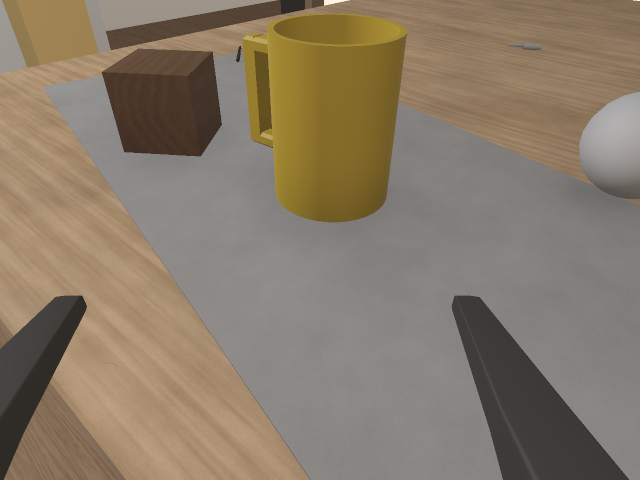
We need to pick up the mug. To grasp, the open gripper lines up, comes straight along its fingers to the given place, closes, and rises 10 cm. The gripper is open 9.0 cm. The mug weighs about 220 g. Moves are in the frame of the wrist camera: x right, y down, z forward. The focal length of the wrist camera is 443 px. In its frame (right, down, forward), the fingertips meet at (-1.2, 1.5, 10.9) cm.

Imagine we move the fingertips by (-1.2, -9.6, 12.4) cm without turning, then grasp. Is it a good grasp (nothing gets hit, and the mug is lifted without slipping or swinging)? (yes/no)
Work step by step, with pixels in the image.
Open fingertips: (187, 84) and (358, 85)
Their height above the table: 7.4 cm
Way in: a finger hits the mug at (361, 100).
Answer: no

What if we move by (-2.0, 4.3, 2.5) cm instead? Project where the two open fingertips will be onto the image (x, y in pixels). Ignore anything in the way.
(63, 433) and (364, 431)

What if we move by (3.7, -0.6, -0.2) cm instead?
(235, 278) and (607, 279)

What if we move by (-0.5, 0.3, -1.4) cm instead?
(26, 324) and (448, 324)

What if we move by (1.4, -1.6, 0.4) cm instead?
(147, 236) and (502, 237)

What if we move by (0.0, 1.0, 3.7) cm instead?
(145, 315) and (419, 315)

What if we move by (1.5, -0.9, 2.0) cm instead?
(172, 262) and (483, 262)
